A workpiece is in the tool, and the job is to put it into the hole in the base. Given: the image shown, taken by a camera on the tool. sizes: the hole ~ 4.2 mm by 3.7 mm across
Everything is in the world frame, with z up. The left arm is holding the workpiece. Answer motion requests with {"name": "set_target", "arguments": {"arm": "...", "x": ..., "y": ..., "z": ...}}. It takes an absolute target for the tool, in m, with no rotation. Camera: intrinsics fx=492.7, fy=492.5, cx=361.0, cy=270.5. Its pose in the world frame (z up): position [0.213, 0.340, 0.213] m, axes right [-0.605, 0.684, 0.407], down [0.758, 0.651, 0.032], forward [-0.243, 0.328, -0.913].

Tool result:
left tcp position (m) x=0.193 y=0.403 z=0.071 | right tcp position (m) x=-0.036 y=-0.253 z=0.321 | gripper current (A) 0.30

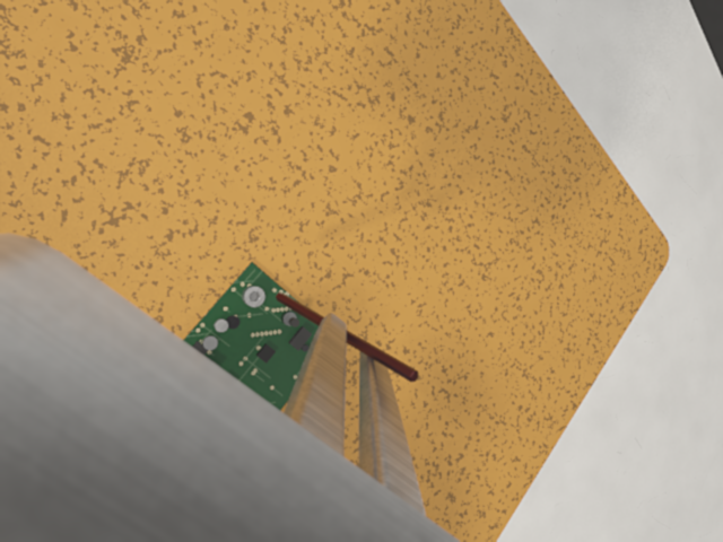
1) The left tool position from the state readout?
x=0.193 y=0.403 z=0.071

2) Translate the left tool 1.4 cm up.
{"name": "set_target", "arguments": {"arm": "left", "x": 0.193, "y": 0.403, "z": 0.085}}
